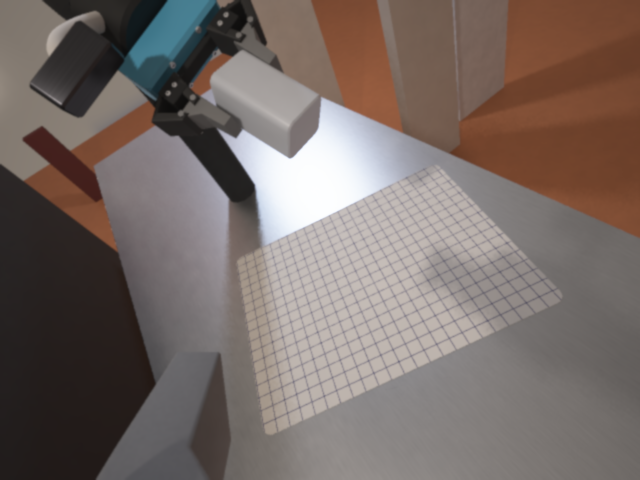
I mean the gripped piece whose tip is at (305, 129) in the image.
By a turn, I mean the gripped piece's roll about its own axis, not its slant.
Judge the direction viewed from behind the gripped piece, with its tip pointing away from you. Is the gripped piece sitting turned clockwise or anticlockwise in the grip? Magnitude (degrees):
19° anticlockwise
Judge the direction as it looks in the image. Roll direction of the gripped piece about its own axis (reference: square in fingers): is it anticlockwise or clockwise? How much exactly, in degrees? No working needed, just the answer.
19° clockwise
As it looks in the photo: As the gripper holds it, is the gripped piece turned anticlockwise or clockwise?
clockwise
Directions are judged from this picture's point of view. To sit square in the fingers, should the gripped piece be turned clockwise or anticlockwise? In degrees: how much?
19° anticlockwise
